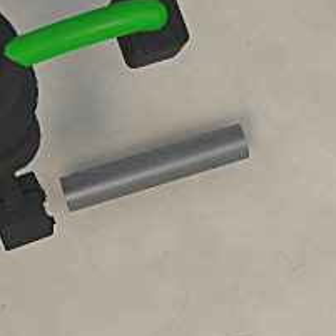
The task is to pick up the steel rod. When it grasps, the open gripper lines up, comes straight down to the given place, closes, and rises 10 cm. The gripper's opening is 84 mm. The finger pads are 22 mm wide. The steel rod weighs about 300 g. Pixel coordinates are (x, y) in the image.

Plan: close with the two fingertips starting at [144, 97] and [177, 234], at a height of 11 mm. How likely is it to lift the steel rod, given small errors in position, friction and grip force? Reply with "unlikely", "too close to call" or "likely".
too close to call
